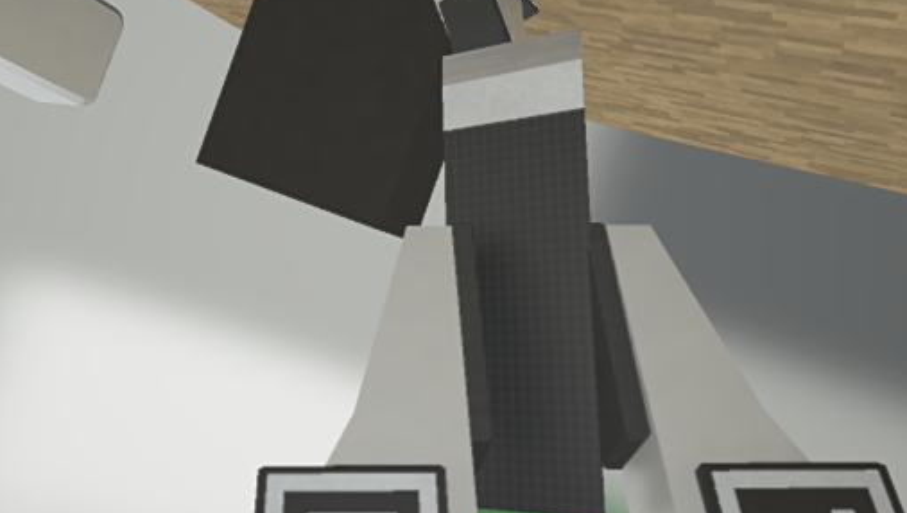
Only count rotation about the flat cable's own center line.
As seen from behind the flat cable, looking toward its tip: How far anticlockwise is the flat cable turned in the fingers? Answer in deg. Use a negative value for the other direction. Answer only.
30
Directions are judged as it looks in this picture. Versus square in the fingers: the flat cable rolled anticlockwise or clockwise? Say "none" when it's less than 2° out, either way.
anticlockwise
